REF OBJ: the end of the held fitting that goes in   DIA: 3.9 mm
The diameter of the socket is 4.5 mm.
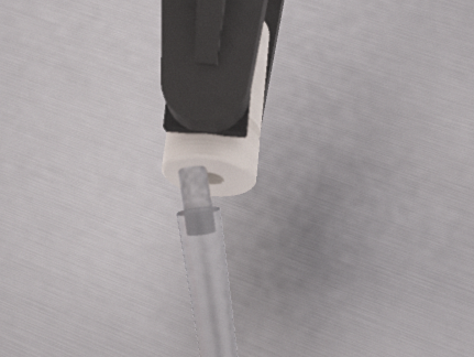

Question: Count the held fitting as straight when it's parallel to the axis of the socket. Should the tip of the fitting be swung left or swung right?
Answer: It should be swung right.
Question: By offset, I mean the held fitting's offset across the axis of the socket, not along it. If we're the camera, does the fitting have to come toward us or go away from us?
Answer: away from us
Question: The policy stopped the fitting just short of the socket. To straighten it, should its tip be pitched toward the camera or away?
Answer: Its tip should be pitched away from the camera.
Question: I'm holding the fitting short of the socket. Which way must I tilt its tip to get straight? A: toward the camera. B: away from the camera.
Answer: B
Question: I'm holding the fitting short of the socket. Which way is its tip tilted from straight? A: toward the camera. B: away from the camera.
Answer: A
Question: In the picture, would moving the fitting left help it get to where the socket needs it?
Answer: No
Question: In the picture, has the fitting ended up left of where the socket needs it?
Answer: Yes
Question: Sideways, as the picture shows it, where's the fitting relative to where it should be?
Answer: Too far left
